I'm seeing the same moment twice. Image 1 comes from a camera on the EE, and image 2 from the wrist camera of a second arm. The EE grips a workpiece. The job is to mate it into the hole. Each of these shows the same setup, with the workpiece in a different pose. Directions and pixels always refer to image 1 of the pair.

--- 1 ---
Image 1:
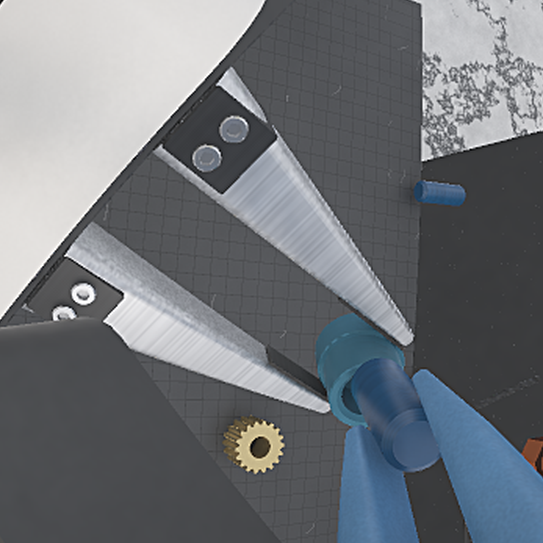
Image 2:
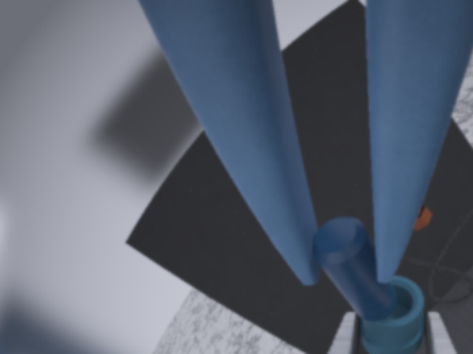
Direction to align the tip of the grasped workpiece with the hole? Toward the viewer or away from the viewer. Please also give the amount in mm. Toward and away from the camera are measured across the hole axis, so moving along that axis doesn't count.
5 mm away
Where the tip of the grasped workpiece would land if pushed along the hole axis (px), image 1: [376, 378]

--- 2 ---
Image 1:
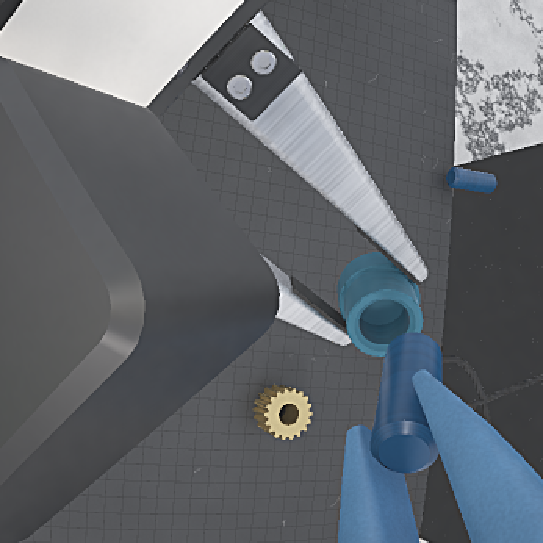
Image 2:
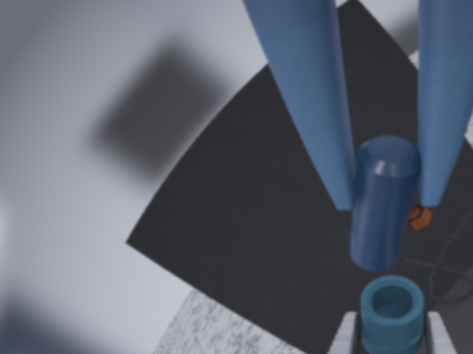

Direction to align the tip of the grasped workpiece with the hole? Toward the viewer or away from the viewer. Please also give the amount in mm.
2 mm away
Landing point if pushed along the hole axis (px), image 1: [402, 315]

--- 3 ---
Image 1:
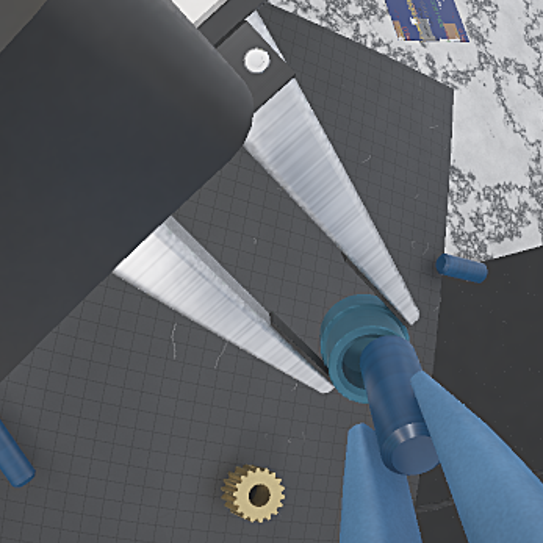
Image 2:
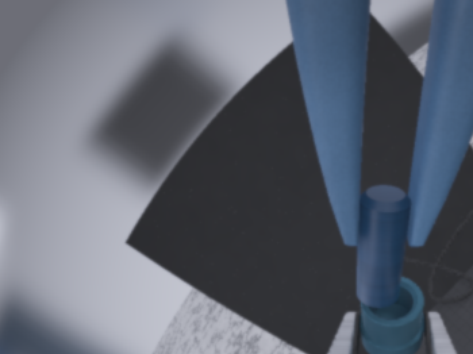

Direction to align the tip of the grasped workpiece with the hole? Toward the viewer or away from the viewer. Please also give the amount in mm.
2 mm away
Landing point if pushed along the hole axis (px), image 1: [386, 354]

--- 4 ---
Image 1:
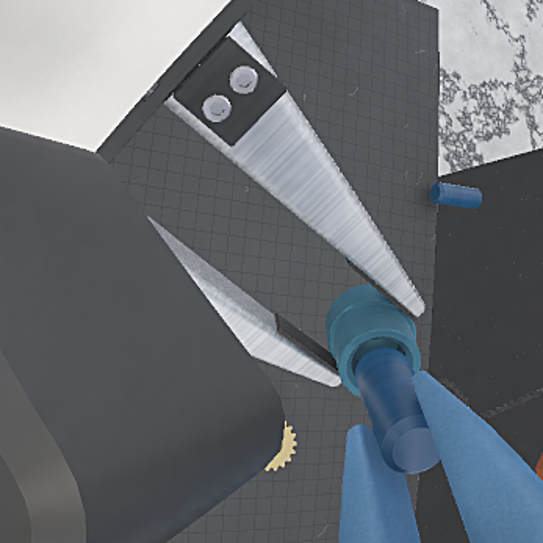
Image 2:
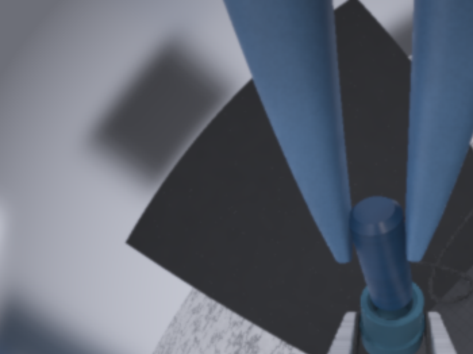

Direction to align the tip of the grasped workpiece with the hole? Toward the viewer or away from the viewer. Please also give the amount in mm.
0 mm
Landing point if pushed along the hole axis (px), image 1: [379, 366]
